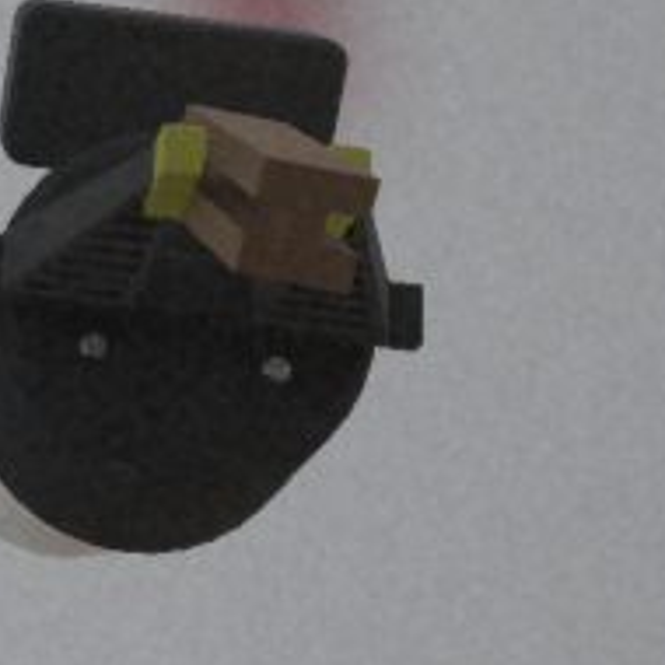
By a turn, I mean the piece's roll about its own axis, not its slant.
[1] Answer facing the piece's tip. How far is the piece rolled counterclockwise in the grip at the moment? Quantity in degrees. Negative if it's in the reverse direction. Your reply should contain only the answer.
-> -5
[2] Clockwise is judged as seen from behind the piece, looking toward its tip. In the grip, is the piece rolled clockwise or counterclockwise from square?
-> Counterclockwise
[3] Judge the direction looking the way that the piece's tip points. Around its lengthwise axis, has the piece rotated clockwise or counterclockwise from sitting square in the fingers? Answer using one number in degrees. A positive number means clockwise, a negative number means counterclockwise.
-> -5
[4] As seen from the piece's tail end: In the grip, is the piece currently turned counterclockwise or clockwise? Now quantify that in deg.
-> Counterclockwise, 5°
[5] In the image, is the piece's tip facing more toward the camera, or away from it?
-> Toward
